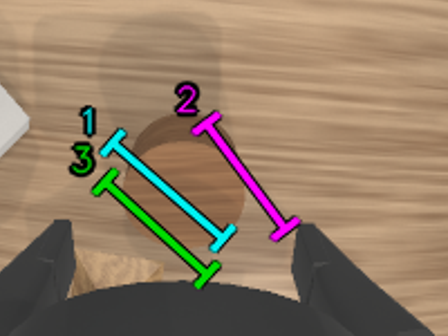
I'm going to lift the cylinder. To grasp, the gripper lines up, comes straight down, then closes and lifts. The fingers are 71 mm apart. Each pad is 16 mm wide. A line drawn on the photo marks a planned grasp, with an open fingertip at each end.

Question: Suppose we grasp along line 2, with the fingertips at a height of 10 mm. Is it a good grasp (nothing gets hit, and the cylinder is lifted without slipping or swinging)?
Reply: No.
